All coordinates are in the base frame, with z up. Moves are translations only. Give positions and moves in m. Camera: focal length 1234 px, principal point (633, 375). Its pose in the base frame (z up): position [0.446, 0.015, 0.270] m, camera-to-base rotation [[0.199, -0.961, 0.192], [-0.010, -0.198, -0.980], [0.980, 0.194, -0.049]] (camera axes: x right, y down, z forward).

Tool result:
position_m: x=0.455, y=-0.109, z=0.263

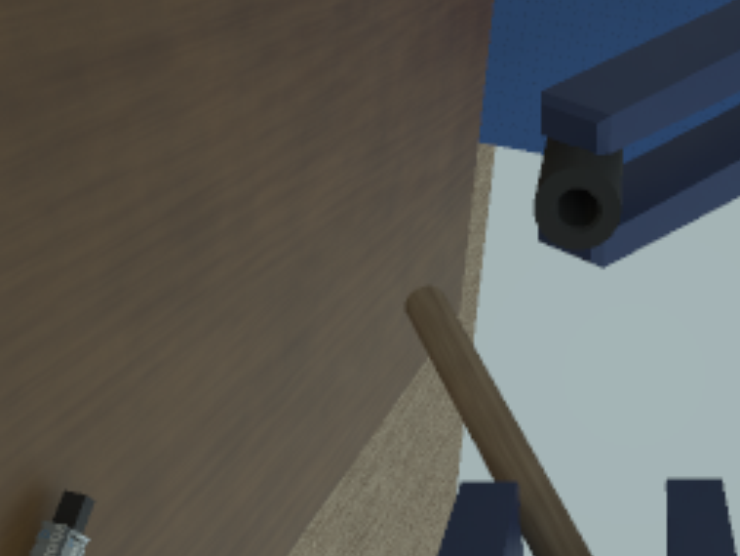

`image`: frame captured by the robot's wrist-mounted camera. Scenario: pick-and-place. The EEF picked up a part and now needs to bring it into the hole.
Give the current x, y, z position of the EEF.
x=0.455, y=-0.109, z=0.263

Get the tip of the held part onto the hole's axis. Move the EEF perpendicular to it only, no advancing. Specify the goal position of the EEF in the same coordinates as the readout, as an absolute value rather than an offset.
x=0.462, y=-0.106, z=0.280
